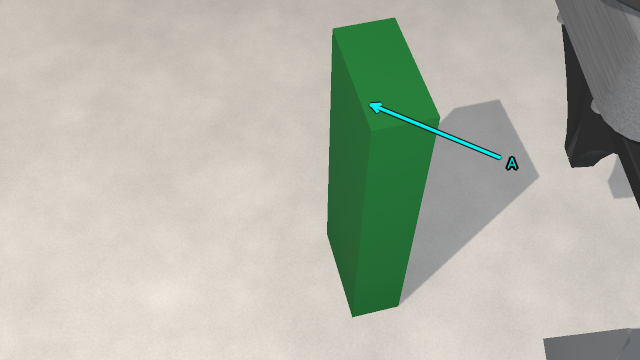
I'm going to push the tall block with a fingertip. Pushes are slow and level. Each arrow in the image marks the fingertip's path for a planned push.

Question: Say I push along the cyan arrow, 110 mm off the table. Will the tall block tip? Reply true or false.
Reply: true
